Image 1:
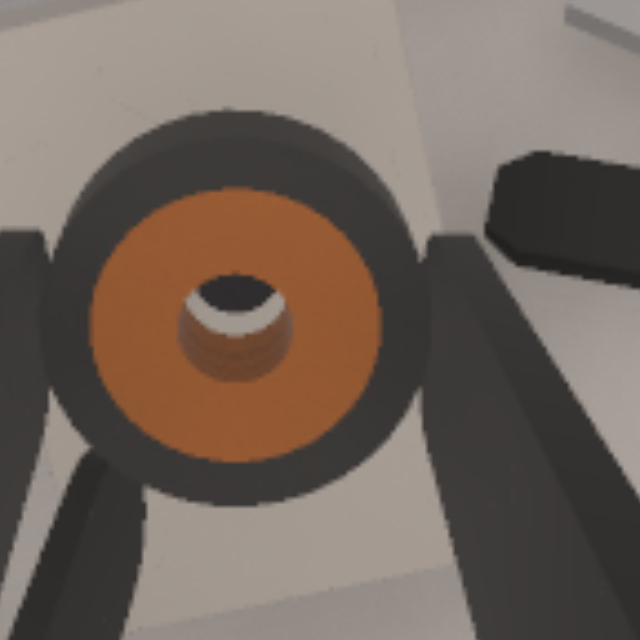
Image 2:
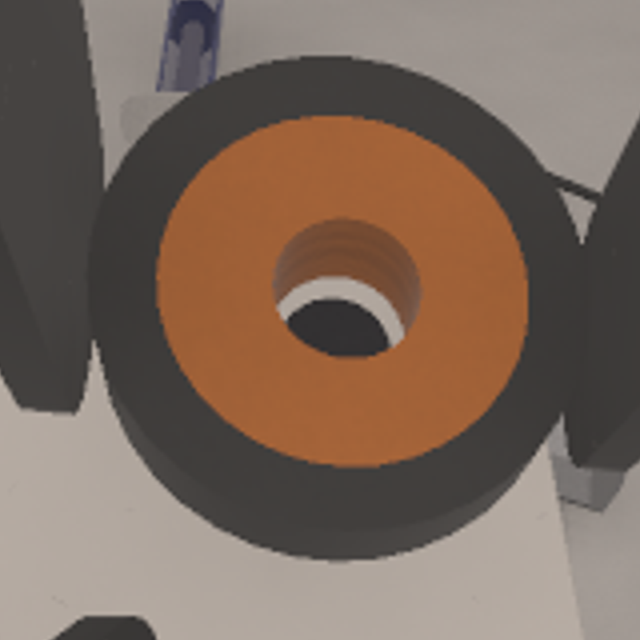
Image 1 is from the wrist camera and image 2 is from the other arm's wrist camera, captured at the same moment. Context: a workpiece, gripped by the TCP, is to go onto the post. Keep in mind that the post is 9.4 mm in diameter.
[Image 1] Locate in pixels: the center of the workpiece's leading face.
[235, 285]

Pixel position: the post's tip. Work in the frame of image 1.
[235, 270]

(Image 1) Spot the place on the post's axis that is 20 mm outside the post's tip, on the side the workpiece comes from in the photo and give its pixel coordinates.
[235, 341]

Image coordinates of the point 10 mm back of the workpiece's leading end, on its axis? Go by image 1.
[235, 320]

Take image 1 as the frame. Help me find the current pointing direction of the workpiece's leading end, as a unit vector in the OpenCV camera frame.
[0.00, -0.28, 0.96]

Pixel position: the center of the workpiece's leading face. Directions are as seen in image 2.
[337, 341]

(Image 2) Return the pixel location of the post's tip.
[334, 352]

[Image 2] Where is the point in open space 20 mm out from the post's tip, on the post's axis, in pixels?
[351, 266]

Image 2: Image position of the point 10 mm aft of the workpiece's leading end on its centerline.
[345, 299]

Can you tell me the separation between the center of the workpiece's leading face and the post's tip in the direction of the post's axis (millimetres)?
3.8

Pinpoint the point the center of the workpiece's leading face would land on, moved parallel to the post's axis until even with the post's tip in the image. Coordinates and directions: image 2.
[334, 355]

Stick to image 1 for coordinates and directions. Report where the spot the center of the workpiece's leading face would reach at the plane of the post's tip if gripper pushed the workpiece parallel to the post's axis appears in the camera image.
[235, 273]
